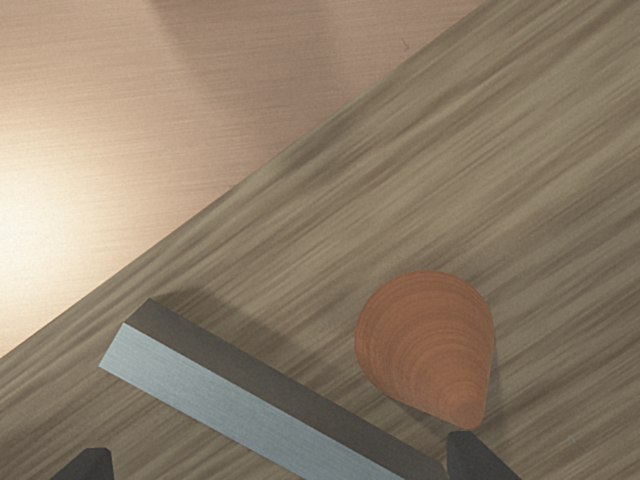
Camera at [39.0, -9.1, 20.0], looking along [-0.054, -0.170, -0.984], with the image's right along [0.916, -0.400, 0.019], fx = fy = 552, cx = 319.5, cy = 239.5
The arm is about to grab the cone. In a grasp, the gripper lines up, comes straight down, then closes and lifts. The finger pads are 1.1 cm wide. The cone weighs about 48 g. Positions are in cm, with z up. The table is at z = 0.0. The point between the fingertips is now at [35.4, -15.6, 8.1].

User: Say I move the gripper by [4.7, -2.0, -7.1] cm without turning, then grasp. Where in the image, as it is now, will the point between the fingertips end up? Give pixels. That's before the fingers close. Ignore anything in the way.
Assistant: [431, 346]

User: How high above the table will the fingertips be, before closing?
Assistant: 0.9 cm

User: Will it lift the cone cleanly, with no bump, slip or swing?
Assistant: Yes.

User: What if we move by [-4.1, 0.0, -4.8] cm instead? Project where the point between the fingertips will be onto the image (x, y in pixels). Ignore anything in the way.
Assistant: [173, 423]

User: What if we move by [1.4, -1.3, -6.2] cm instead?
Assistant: [341, 375]

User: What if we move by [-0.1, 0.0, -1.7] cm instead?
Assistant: [278, 425]

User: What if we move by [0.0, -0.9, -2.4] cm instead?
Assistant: [298, 438]

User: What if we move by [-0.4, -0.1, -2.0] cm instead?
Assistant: [273, 424]

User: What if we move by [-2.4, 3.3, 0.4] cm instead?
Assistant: [118, 385]
